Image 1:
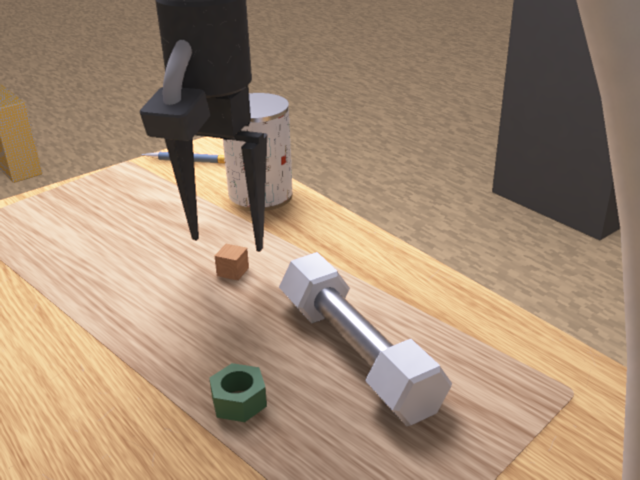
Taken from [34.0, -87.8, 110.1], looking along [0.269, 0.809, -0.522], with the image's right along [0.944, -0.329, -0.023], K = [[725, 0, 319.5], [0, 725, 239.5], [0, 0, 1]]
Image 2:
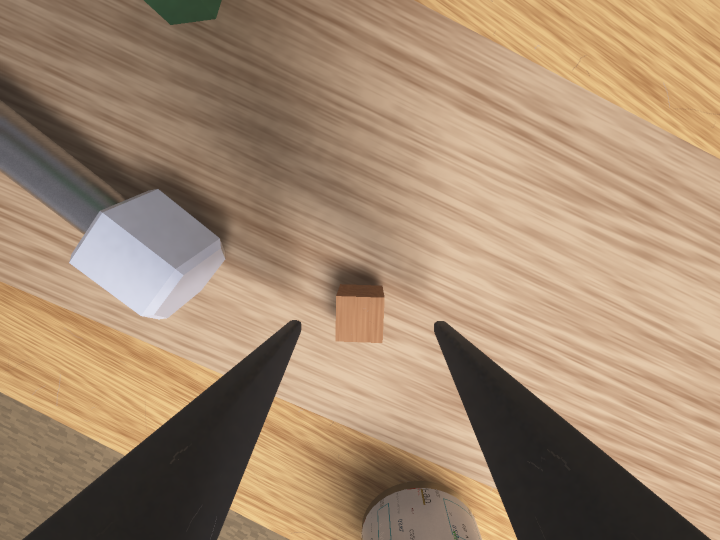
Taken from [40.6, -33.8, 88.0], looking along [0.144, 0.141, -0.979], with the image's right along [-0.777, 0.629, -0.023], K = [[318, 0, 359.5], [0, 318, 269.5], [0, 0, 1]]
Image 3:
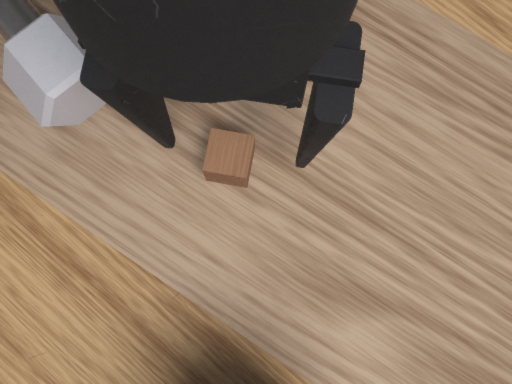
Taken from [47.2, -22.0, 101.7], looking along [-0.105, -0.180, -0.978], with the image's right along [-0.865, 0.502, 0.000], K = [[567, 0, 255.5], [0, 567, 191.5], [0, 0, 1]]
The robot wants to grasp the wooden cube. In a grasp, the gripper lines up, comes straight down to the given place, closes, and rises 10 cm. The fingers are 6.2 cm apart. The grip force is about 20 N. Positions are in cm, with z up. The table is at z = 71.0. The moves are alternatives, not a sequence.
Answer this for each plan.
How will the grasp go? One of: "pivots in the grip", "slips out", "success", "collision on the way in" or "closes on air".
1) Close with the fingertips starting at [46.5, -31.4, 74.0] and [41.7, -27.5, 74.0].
closes on air
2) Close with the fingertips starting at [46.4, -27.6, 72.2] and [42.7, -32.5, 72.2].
success
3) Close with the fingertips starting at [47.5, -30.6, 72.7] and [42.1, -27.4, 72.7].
success
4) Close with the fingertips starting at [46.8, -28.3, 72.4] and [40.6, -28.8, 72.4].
slips out
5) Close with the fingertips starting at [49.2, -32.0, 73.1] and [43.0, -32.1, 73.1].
closes on air
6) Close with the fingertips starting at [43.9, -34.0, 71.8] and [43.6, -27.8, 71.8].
slips out
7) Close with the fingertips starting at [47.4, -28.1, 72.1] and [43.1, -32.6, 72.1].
success
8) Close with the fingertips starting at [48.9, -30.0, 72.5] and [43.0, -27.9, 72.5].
slips out
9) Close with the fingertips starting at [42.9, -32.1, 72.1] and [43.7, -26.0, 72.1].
slips out
